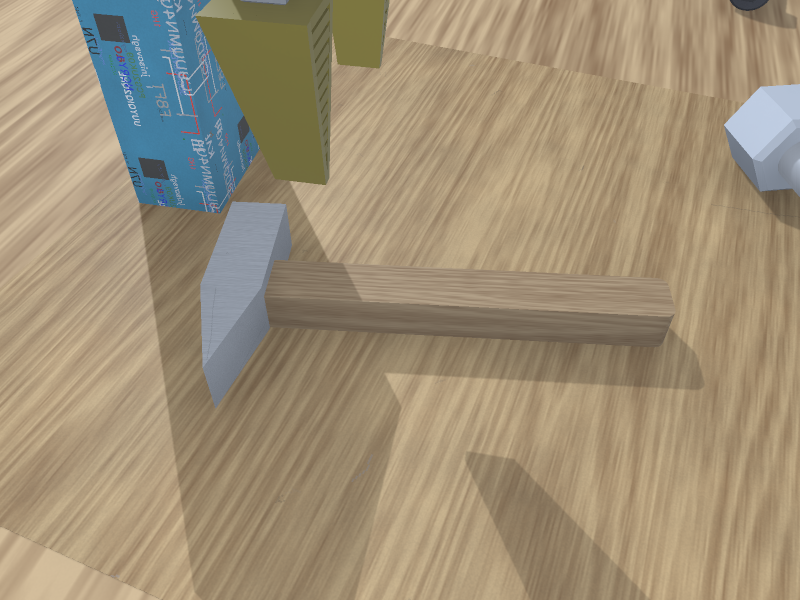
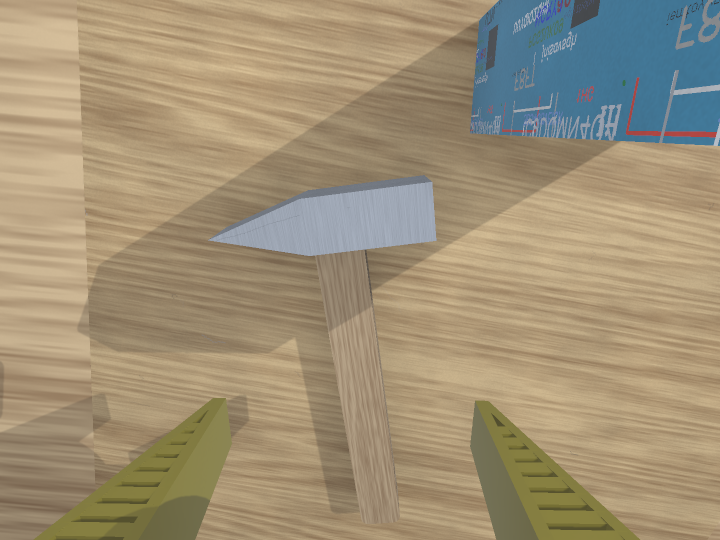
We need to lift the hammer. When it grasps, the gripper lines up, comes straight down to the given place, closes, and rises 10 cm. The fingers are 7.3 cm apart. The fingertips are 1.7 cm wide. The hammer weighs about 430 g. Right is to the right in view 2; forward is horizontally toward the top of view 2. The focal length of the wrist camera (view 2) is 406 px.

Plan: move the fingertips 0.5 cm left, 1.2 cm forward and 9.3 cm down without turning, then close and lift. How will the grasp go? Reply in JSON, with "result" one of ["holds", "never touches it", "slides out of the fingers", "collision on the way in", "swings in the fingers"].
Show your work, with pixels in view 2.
Open fingertips: [275, 277] and [419, 277]
Their height above the table: 0.3 cm
Way in: clear.
The fingers overlap it by 1.6 cm from their tips.
Width at the pads: 2.5 cm
Once gripped, the pads press on it head-on.
Weight: about 430 g
Center of mass: [345, 238], 2.3 cm horizontally from the middle of where it's gripped
The pads can hold that.
Answer: {"result": "holds"}

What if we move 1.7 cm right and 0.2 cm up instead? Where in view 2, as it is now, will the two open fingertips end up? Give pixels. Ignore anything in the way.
[283, 425] and [531, 428]

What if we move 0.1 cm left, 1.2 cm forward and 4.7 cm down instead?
[260, 316] and [443, 317]

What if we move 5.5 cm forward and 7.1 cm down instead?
[269, 200] and [443, 200]

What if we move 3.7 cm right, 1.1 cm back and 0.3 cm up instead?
[350, 461] and [595, 464]
